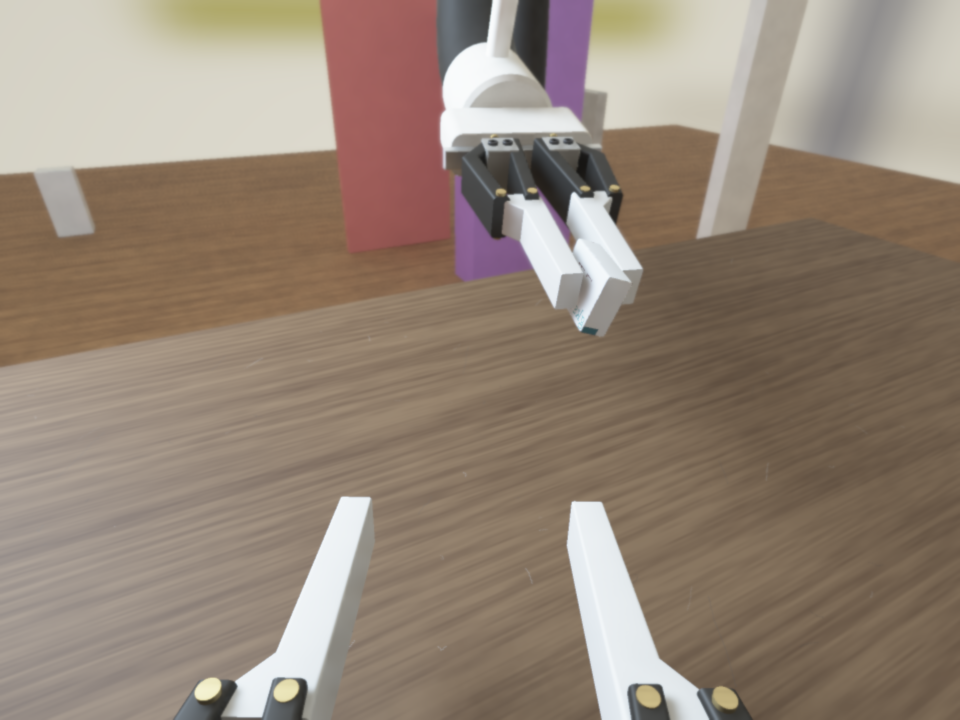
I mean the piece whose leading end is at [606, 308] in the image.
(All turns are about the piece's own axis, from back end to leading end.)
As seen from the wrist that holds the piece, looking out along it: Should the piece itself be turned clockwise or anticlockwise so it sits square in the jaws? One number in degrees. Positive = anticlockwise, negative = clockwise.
-17
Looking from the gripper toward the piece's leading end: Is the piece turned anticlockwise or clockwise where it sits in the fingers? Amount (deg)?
17° anticlockwise
